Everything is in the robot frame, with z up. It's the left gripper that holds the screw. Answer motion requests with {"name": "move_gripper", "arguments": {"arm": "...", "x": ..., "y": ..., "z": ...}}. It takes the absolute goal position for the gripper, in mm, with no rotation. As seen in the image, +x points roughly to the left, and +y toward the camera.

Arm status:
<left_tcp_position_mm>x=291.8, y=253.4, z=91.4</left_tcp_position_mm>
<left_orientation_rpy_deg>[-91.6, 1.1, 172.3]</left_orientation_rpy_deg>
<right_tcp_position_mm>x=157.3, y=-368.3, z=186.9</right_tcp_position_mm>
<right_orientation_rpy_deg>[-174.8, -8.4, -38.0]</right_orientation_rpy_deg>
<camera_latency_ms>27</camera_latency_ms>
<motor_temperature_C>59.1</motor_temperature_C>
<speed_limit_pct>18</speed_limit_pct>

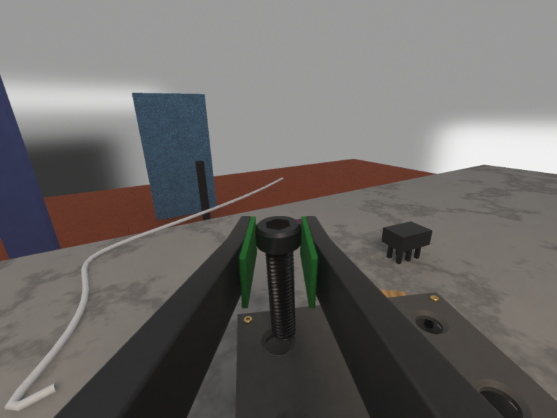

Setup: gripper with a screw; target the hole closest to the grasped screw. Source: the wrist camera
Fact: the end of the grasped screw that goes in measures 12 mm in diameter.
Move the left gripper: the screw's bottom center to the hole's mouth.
{"name": "move_gripper", "arguments": {"arm": "left", "x": 294.9, "y": 256.7, "z": 89.4}}
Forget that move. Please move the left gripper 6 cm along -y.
{"name": "move_gripper", "arguments": {"arm": "left", "x": 291.8, "y": 193.4, "z": 91.4}}
